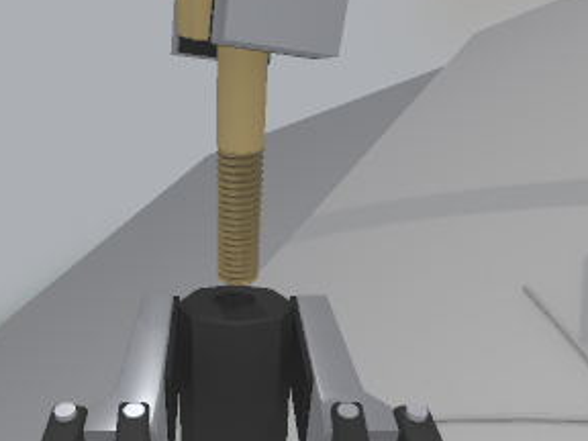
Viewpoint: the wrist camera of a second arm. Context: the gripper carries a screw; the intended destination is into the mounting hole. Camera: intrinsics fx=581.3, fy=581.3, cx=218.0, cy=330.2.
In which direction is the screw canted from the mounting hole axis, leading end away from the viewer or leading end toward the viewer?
Away

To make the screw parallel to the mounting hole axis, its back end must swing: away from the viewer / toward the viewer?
Away

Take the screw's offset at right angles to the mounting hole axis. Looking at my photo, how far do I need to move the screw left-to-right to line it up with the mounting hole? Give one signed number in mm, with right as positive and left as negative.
-0.9 mm

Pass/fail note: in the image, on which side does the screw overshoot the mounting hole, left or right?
Right
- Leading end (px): [237, 276]
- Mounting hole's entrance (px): [234, 299]
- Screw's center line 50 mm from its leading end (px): [241, 86]
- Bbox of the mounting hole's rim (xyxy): [211, 292, 256, 306]
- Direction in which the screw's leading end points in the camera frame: [0.00, 0.83, 0.55]
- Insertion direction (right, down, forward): [0.00, 0.92, 0.38]
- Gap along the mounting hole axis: 7.9 mm
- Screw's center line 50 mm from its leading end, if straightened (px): [240, 82]
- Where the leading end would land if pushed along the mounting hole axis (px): [237, 302]
